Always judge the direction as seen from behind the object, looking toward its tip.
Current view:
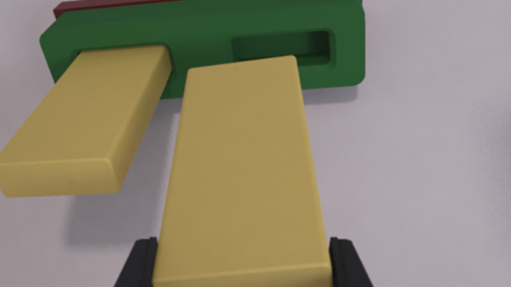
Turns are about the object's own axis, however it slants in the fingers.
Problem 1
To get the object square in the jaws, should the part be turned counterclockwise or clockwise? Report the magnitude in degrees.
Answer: 9° clockwise
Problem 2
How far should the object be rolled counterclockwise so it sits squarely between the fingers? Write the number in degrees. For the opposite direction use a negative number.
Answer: -9
